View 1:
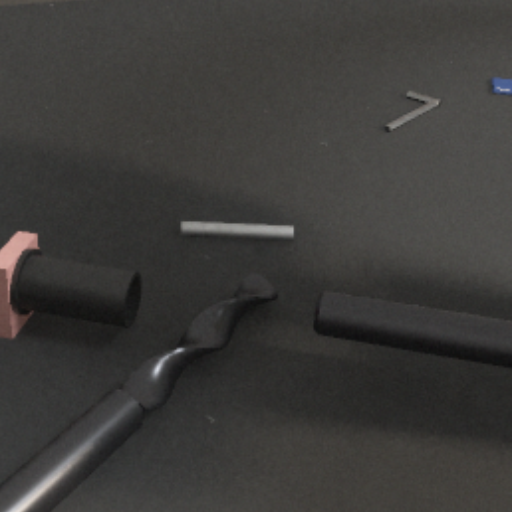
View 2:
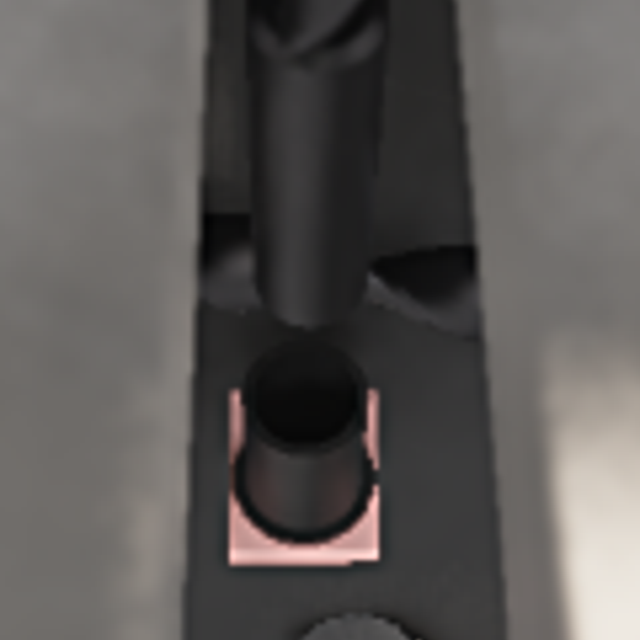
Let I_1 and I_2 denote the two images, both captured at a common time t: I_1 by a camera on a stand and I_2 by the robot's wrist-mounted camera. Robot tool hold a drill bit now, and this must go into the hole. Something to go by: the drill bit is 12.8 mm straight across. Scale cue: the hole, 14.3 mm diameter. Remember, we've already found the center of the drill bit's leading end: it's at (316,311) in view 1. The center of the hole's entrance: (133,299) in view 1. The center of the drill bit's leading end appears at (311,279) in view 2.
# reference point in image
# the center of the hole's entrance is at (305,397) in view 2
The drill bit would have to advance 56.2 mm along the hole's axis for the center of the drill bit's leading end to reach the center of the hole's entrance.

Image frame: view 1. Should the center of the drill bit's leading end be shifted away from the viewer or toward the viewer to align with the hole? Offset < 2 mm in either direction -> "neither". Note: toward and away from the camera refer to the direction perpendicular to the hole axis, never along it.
Away
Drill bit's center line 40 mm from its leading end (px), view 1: (459,335)
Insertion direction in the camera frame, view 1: [-0.96, -0.13, 0.23]
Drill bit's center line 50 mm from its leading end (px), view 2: (316,57)
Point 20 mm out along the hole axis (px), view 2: (306,342)
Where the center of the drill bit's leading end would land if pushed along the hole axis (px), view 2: (307,445)
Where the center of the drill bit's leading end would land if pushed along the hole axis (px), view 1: (132,280)
